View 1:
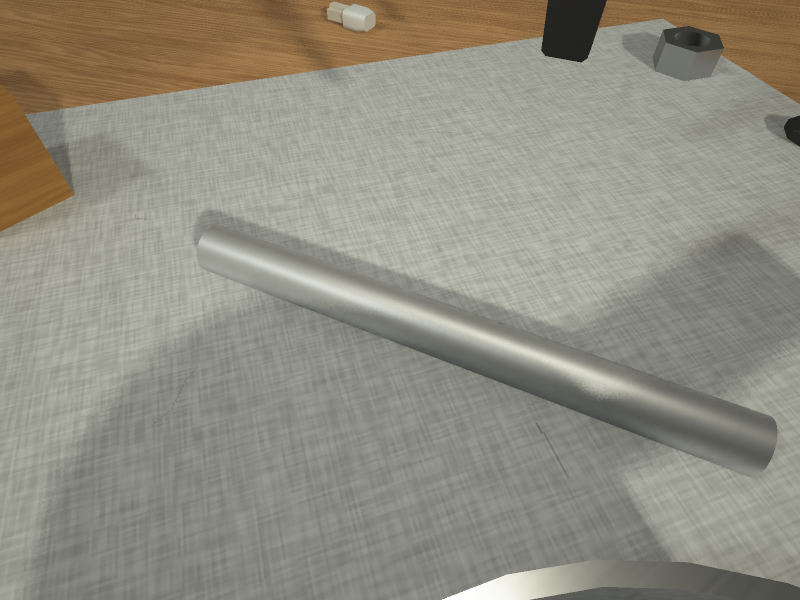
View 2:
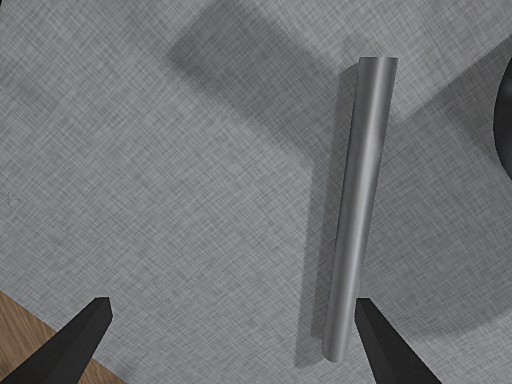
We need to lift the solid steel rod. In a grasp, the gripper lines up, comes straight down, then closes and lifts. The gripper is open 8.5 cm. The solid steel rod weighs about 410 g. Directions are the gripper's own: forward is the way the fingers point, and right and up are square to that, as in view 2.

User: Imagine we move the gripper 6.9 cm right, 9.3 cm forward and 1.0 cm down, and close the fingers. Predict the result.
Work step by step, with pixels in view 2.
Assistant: Open fingertips: [287, 218] and [424, 218]
Their height above the table: 0.2 cm
Way in: clear.
The fingers overlap it by 1.7 cm from their tips.
Width at the pads: 1.8 cm
Once gripped, the pads press on it head-on.
Weight: about 410 g
Center of mass: [352, 230], 0.4 cm horizontally from the middle of where it's gripped
The pads can hold that.
Answer: It's held firmly, and lifts cleanly.
